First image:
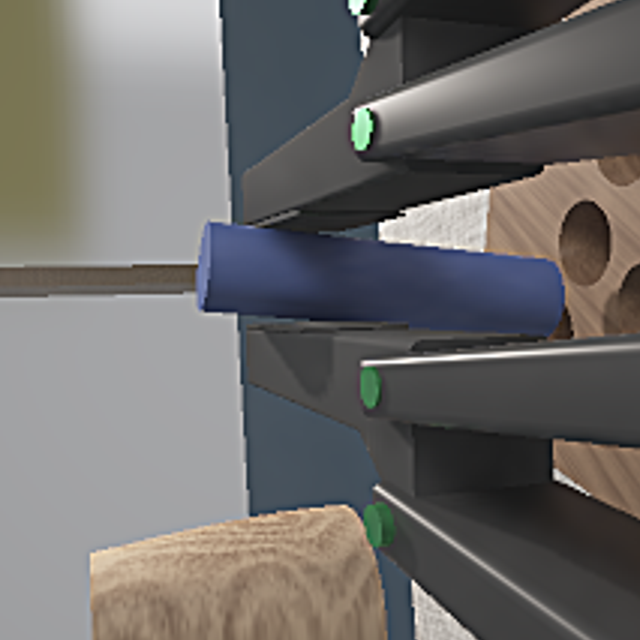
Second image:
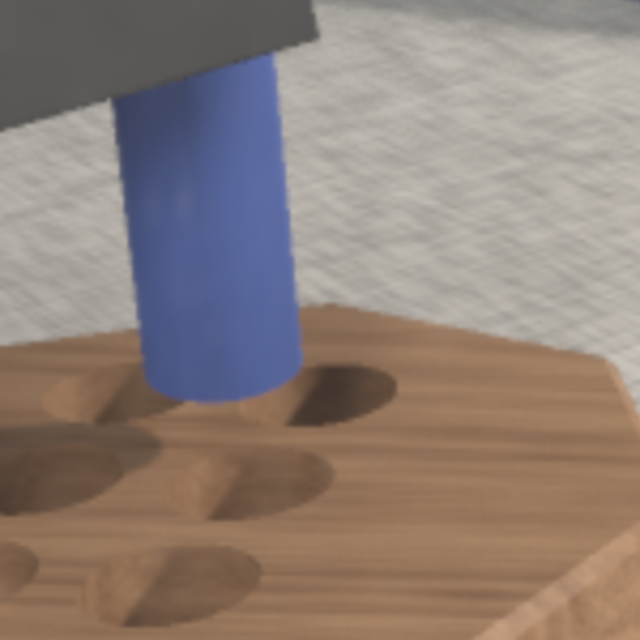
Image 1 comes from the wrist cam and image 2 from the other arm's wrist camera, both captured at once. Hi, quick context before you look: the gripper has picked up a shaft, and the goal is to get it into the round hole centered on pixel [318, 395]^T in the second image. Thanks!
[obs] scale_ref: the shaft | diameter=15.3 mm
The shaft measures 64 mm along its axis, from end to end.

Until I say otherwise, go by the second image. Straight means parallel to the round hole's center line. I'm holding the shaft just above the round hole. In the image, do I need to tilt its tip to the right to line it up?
Yes
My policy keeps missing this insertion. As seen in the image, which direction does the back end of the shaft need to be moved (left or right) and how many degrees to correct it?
Left, 2 degrees
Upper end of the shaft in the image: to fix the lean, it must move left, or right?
left
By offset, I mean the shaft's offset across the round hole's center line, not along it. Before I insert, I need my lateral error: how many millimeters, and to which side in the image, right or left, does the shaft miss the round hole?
8.9 mm, left
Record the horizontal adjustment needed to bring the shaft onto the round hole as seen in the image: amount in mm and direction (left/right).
8.9 mm right
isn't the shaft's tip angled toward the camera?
no
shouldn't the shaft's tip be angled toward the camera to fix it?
yes
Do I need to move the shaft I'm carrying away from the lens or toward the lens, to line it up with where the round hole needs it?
I need to move it away from the lens.
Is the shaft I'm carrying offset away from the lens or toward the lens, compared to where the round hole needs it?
It's offset toward the lens.
